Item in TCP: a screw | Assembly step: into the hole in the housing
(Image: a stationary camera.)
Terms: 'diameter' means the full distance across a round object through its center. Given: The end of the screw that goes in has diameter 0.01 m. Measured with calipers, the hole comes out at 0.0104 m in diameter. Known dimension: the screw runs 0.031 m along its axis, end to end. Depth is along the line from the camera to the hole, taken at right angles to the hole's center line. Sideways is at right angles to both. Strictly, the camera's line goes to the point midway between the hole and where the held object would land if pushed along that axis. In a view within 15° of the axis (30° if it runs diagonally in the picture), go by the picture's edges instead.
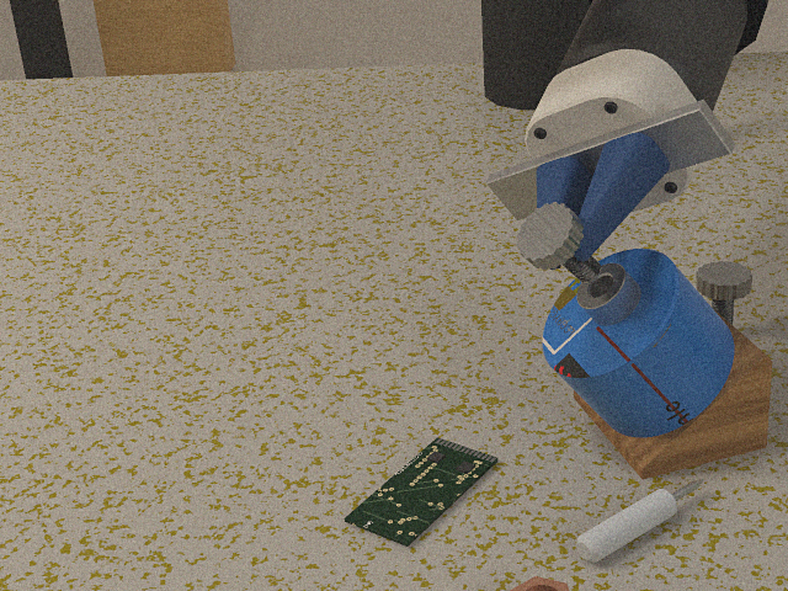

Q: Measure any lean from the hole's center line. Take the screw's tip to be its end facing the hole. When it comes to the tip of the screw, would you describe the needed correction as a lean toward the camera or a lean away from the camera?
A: Toward
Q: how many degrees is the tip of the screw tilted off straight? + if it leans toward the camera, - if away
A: -9°
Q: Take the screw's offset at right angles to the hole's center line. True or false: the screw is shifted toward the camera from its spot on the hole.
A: True
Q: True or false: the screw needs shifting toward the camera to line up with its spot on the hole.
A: False
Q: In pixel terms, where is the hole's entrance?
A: [600, 285]
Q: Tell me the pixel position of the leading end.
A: [590, 272]
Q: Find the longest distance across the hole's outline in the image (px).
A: 28
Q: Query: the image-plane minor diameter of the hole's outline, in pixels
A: 16
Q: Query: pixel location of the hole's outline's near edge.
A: [606, 291]
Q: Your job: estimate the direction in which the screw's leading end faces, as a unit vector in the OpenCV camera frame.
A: [0.62, 0.47, 0.63]
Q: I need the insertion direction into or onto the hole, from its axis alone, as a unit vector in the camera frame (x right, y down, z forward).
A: [0.62, 0.59, 0.51]
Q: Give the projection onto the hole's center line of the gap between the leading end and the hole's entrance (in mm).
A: 10.5
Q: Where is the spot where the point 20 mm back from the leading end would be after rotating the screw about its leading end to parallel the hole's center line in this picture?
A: [560, 239]
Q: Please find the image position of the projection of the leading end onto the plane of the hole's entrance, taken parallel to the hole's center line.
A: [605, 289]
